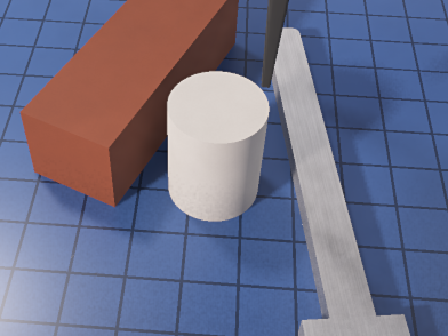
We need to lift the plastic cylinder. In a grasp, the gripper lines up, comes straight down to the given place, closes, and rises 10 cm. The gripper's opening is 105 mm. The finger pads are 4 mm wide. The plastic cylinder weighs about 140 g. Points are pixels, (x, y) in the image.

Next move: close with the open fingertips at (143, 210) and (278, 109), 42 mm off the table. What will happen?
It's held firmly, and lifts cleanly.
